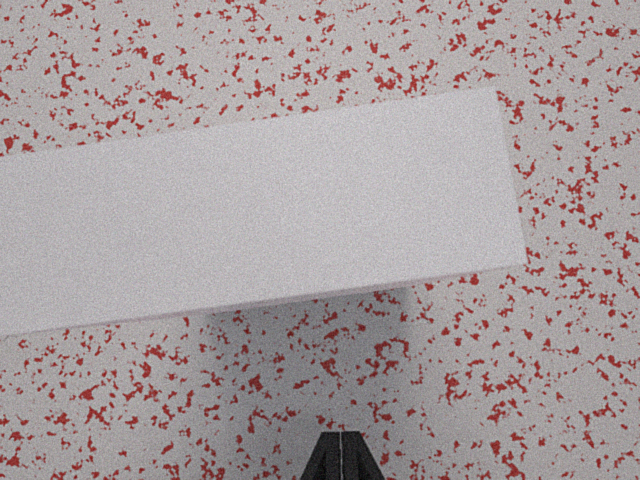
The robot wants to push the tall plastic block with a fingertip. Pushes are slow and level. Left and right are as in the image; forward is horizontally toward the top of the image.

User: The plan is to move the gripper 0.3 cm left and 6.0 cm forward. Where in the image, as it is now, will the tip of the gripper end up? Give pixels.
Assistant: (331, 248)

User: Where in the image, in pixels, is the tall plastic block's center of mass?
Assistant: (286, 250)

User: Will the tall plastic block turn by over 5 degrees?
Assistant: Yes
